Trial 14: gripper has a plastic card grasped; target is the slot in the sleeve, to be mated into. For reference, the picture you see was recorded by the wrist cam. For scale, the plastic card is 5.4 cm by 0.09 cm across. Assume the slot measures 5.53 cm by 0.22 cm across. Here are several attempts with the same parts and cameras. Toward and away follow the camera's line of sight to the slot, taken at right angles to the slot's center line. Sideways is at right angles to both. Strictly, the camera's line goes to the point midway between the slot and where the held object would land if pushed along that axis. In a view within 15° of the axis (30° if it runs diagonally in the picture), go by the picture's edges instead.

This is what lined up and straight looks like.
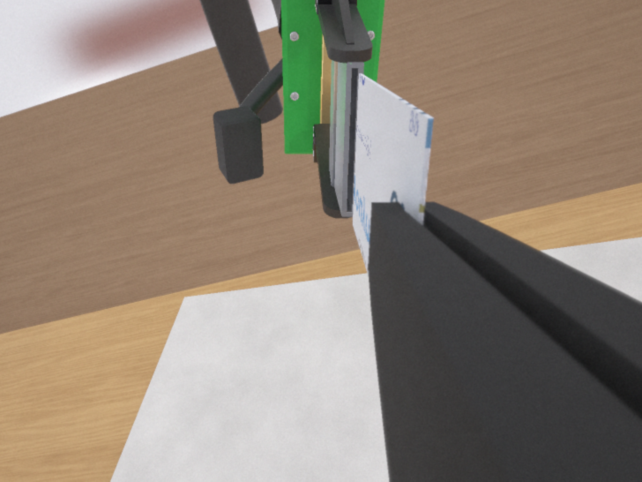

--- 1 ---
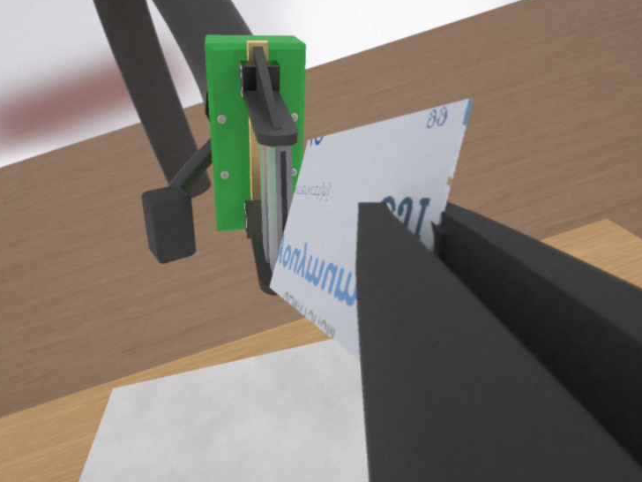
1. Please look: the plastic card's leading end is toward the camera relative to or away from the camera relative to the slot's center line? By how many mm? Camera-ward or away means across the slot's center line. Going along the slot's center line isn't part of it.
Toward, 6.1 mm
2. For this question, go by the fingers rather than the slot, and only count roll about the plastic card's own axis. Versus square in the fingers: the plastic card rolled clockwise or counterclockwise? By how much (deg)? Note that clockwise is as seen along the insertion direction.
Clockwise, 16°
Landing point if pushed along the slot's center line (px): [284, 205]
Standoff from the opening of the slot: 14.9 mm

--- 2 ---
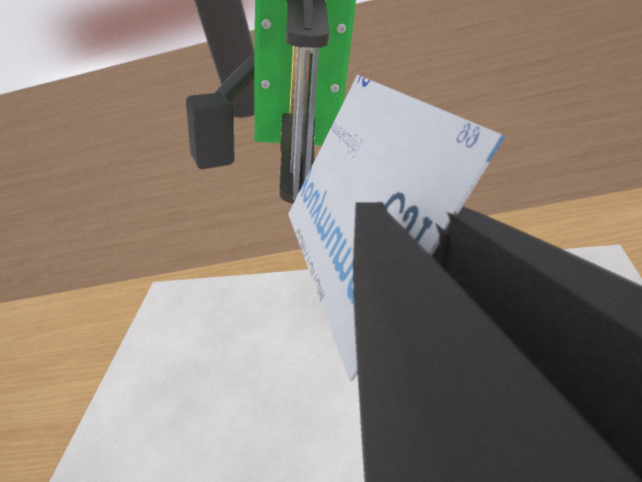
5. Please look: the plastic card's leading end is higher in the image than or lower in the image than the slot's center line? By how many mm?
Lower, 2.9 mm
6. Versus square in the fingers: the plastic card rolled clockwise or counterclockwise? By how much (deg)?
Clockwise, 26°
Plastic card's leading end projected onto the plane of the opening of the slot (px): [319, 136]
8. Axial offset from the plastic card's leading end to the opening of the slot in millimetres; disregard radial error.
Unclear when looking along the axis: about 17 to 36 mm. A look from the side would settle it.

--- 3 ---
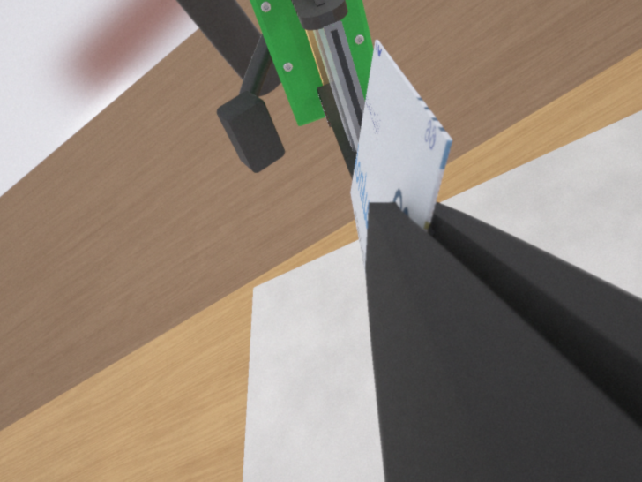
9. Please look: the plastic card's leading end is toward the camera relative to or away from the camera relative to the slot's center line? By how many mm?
Away, 3.0 mm
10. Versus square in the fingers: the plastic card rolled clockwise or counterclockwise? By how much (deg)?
Clockwise, 5°
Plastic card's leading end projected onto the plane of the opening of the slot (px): [360, 117]
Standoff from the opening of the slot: 6.7 mm

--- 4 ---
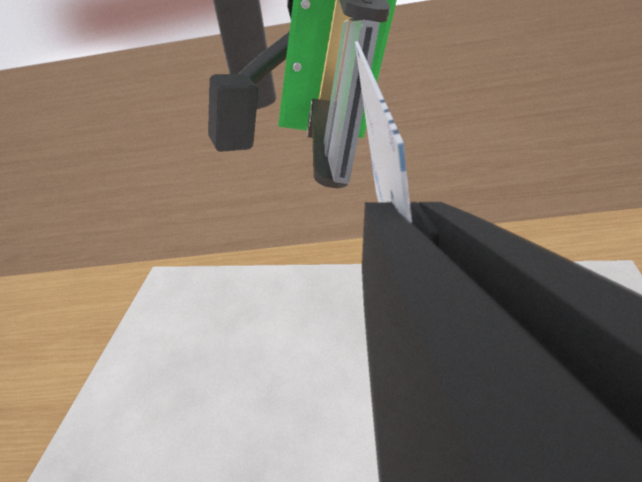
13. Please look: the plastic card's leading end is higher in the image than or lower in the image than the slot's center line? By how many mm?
Lower, 3.1 mm
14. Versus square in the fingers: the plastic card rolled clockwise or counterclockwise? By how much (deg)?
Counterclockwise, 12°
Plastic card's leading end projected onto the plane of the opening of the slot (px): [361, 115]
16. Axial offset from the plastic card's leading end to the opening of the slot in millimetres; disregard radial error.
Unclear when looking along the axis: about 12 to 31 mm. A look from the side would settle it.

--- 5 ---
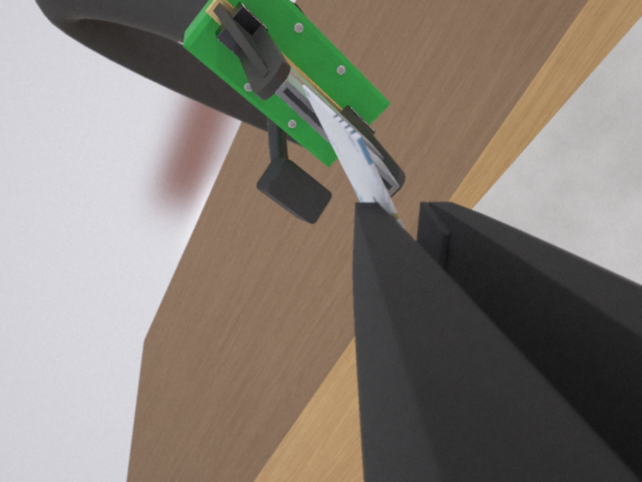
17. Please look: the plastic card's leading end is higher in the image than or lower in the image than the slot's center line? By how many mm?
Lower, 2.4 mm
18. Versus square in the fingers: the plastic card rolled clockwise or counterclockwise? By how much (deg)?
Counterclockwise, 27°
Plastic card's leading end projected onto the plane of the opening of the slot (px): [335, 147]
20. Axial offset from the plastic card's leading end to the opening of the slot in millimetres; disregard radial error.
Unclear when looking along the axis: about 8 to 26 mm. A look from the side would settle it.
